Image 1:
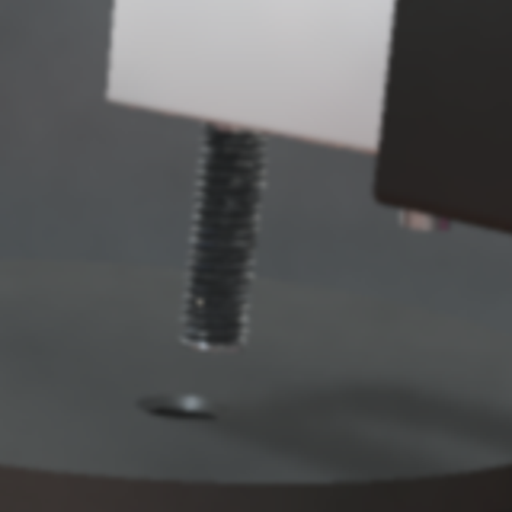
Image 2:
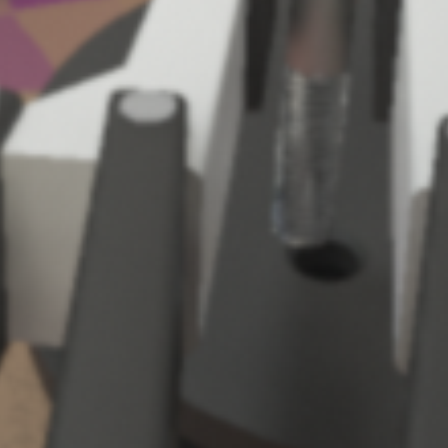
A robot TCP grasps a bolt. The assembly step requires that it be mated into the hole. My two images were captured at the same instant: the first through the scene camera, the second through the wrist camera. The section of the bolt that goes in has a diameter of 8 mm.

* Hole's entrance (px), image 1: (182, 407)
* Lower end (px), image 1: (211, 345)
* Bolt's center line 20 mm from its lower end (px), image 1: (231, 171)
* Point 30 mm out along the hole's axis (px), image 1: (205, 155)
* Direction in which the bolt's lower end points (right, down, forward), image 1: [-0.08, 0.96, 0.26]
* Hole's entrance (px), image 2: (326, 253)
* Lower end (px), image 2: (302, 227)
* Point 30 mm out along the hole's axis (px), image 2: (339, 62)
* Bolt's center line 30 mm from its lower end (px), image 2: (320, 24)
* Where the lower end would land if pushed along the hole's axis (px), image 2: (298, 286)
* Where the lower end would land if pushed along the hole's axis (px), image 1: (204, 424)
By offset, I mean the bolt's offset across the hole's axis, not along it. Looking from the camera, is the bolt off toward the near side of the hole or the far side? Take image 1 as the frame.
Near side
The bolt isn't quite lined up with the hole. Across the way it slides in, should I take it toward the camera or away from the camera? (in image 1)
away
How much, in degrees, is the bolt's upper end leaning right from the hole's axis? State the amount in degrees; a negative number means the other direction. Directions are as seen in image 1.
1
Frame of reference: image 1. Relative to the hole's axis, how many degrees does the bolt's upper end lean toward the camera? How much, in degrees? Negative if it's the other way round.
-1
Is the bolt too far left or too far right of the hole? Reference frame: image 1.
right
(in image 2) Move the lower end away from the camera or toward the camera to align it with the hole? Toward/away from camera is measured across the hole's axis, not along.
Away
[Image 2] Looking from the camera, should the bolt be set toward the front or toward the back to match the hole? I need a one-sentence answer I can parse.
It should be set toward the back.
